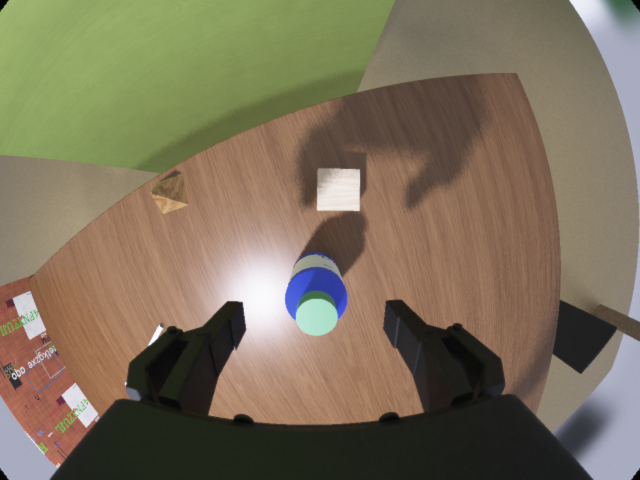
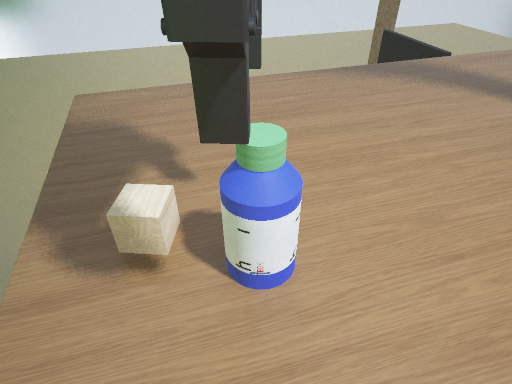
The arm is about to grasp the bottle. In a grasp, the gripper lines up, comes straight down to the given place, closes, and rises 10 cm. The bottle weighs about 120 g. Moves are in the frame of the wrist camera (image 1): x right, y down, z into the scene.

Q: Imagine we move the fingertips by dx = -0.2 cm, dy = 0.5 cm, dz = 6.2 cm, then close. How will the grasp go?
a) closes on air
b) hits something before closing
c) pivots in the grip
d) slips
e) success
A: e
